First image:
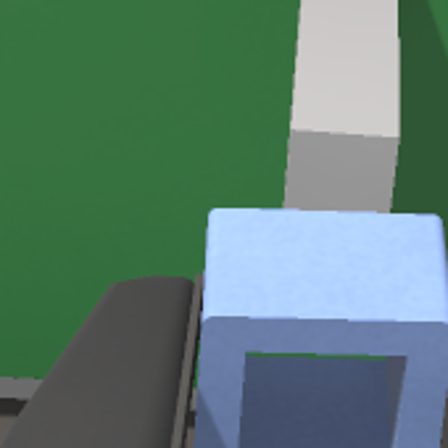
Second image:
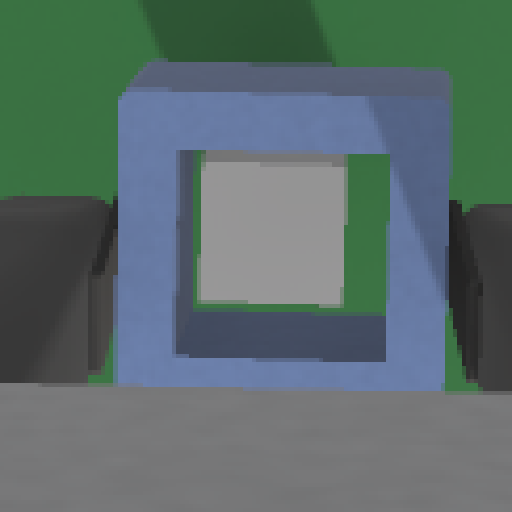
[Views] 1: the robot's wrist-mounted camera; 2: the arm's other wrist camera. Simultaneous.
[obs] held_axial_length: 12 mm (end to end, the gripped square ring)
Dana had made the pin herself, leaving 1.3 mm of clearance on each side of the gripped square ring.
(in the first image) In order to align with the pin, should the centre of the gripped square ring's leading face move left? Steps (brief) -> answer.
Leading end at [318, 300], pin at [340, 178]
Gap along the axis ≈ 11.4 mm
Pushed straight on, it lands at [323, 210]
Its miss has a component of 15.9 px left
Scale that way ≈ 11.89 px/mm
Offset = 15.9 / 11.89 = 1.3 mm
Final answer: No

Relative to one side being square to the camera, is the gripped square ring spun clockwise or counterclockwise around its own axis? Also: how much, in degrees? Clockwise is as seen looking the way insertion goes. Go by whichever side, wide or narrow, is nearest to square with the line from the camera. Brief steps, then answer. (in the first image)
Across its leading end, its midline runs from [203, 297] to [432, 304]
Square to the camera, that would run from [203, 305] to [432, 295]
So it's rolled about 5° clockwise
Final answer: 5° clockwise

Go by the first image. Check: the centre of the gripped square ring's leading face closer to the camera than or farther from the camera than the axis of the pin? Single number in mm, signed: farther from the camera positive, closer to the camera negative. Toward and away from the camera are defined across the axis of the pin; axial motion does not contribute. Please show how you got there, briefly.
Leading end at [318, 300], pin at [340, 178]
Gap along the axis ≈ 11.4 mm
Pushed straight on, it lands at [323, 210]
Its miss has a component of 33.3 px farther from the camera
Scale that way ≈ 9.74 px/mm
Offset = 33.3 / 9.74 = 3.4 mm
Final answer: 3.4

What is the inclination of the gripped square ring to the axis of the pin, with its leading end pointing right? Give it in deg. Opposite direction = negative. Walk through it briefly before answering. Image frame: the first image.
Leading end at [318, 300]
10 mm back along its center line: [320, 392]
If it were straight, that would be at [313, 390]
The difference has a component of 6.5 px right
At about 13.49 px/mm, that's 6.5 / 13.49 = 0.5 mm
Its back end leans asin(0.5 / 10) = 3° that way, so its leading end points left
Final answer: -3

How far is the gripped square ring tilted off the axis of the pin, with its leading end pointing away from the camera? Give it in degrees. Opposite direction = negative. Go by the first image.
-1
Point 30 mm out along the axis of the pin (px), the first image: [330, 440]
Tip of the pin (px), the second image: [272, 234]
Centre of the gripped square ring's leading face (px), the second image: [292, 216]
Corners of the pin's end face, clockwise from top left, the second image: [202, 161], [347, 165], [342, 305], [199, 301]
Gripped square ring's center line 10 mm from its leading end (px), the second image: [283, 248]
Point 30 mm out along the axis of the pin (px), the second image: [268, 347]
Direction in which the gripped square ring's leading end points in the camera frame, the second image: [0.07, -0.19, 0.98]
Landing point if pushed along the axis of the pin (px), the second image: [293, 180]

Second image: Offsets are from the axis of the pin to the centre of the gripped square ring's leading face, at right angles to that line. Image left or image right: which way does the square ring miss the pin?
Image right

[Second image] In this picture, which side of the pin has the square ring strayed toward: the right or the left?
It has strayed toward the right.
